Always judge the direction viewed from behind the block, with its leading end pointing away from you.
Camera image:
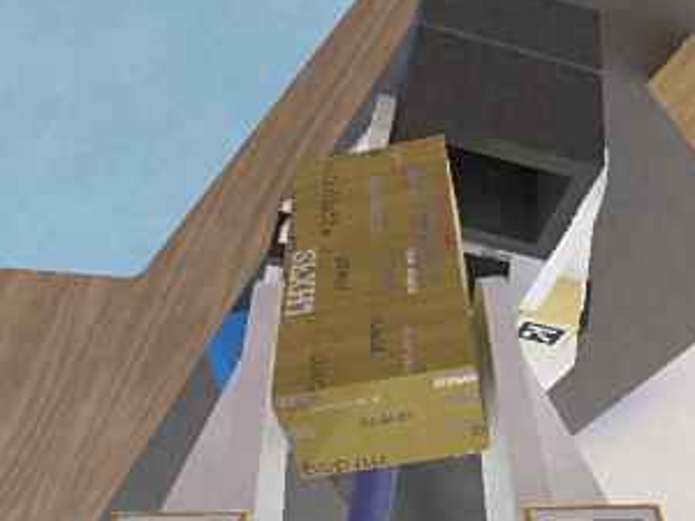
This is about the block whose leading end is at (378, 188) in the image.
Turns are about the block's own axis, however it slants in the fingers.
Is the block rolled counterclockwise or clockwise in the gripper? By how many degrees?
11.5° counterclockwise
